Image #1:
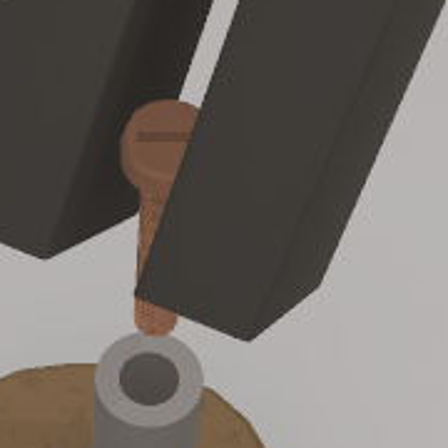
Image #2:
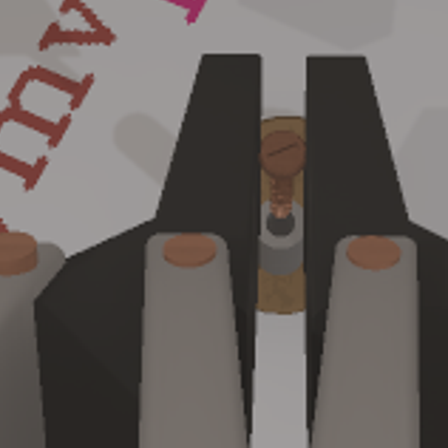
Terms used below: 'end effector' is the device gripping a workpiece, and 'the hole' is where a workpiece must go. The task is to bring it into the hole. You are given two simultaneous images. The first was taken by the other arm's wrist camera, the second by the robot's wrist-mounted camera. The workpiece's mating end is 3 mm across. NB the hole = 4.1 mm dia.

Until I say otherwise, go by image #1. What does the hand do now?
It's lined up and straight, so guide it straight in.
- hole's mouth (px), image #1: [149, 378]
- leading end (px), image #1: [155, 318]
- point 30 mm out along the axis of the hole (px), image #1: [170, 134]
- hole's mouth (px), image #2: [280, 222]
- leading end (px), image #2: [280, 207]
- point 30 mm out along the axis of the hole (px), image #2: [281, 146]
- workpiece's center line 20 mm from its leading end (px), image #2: [282, 155]
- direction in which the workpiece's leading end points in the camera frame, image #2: [-0.01, 0.39, 0.92]
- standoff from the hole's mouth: 8 mm
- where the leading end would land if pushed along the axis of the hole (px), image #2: [280, 224]
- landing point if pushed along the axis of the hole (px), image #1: [150, 375]
